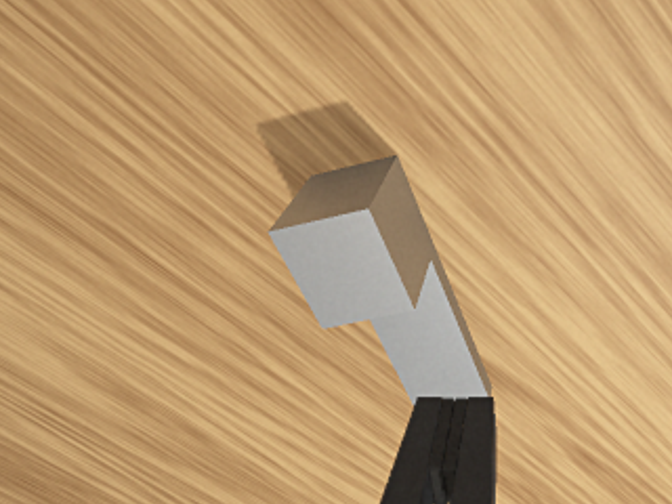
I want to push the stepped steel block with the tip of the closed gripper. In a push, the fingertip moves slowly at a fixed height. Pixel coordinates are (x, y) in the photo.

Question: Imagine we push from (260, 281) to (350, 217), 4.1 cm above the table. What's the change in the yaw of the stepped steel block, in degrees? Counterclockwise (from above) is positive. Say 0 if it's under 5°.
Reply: -32
